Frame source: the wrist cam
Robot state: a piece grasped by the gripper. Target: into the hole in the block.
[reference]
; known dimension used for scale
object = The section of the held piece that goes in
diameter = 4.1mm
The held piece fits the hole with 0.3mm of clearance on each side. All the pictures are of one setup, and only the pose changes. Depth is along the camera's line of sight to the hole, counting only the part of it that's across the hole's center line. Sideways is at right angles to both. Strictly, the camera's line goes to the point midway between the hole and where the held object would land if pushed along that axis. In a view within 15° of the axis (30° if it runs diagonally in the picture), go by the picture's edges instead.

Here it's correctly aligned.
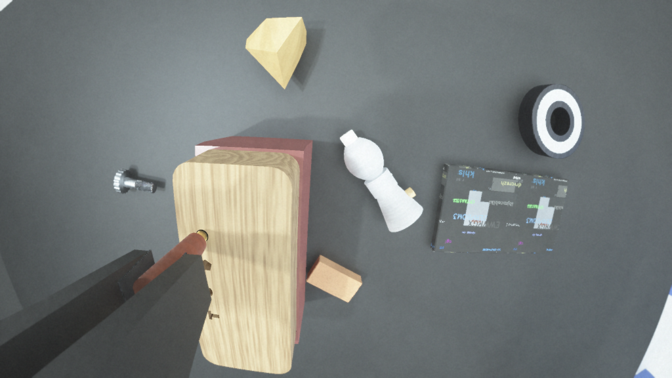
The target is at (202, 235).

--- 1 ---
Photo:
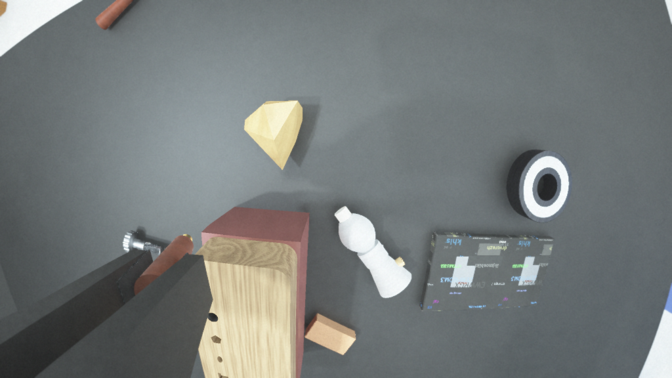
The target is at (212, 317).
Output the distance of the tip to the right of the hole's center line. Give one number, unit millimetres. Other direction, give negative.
-24.8

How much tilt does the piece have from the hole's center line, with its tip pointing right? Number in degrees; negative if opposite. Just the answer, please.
-9

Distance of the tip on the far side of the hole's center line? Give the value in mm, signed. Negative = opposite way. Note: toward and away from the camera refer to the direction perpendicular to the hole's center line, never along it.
-23.6

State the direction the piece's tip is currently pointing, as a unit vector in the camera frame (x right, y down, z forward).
[-0.20, -0.24, 0.95]

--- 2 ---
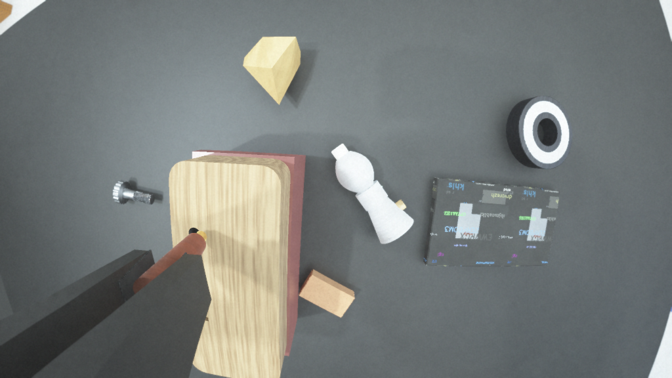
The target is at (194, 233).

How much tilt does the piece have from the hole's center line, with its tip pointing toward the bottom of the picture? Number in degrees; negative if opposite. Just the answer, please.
-5

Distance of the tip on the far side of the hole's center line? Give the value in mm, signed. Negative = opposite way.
-3.3

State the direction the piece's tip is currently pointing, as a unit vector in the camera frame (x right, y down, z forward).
[0.00, -0.30, 0.95]

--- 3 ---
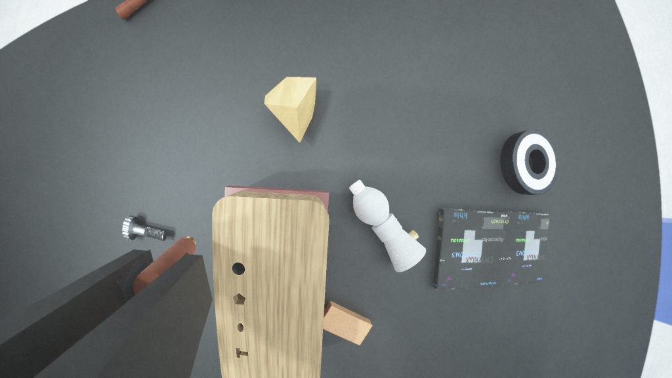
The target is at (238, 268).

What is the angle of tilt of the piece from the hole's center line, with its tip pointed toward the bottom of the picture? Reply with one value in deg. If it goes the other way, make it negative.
-7

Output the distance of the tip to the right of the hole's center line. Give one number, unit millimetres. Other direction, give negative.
-16.7

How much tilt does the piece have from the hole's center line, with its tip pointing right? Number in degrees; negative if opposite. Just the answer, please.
-4

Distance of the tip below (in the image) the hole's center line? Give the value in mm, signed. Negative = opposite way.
-10.0

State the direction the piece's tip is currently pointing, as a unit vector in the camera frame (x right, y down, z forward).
[-0.16, -0.20, 0.97]

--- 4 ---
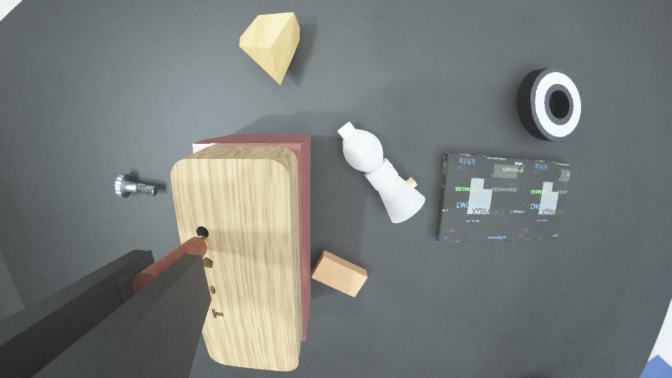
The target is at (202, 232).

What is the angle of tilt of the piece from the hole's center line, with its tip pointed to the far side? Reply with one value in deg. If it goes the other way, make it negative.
+3

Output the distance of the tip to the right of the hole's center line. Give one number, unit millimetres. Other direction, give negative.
+2.1

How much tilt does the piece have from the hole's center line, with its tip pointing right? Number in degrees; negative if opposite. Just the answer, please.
+4

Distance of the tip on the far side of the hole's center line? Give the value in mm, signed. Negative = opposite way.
+2.3

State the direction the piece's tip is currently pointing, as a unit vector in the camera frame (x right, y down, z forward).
[0.00, -0.22, 0.97]

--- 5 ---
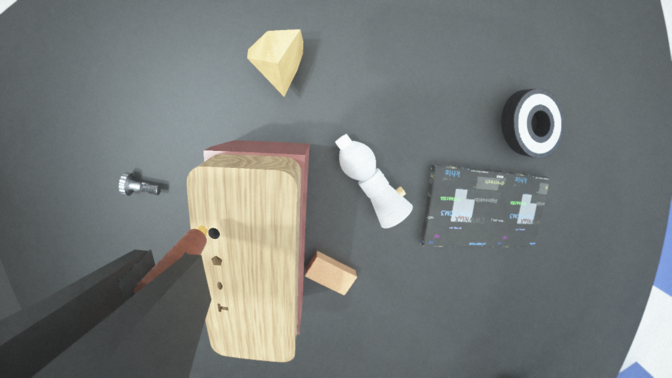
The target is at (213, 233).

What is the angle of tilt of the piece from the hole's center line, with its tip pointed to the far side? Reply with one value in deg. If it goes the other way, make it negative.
-6

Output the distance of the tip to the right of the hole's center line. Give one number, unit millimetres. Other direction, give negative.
-3.9

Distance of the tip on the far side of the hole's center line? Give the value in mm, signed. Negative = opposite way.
-4.5

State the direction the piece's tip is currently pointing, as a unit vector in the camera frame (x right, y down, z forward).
[0.02, -0.39, 0.92]

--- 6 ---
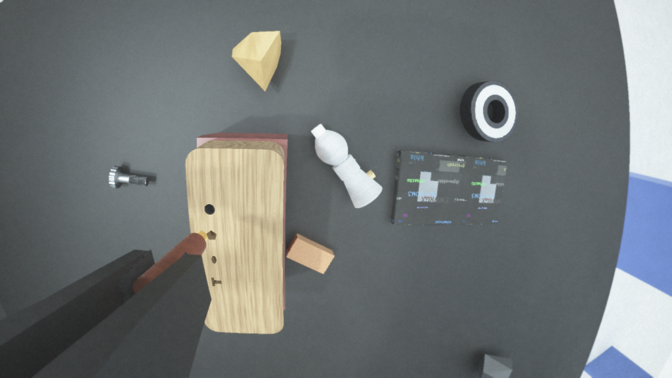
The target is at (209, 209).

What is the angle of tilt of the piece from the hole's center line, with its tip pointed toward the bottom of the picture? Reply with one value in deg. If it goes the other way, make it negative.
-1

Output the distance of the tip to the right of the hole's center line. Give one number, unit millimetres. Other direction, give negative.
+3.0

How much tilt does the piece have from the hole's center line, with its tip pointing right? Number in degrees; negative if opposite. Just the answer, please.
+9

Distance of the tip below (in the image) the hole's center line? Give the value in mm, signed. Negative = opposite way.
+0.3

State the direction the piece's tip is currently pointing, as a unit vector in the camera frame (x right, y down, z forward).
[0.00, -0.31, 0.95]

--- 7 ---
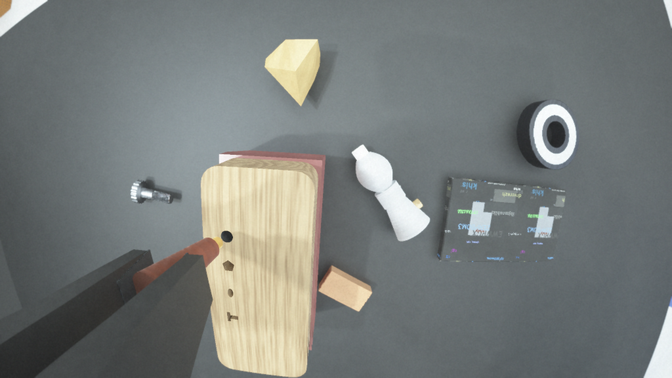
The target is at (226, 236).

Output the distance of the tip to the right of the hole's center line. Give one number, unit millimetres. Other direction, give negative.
-0.4

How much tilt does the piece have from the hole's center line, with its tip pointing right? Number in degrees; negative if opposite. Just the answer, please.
+11

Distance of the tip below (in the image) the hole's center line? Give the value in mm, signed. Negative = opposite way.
-1.0

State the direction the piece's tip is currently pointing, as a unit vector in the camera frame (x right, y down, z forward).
[0.19, -0.22, 0.96]
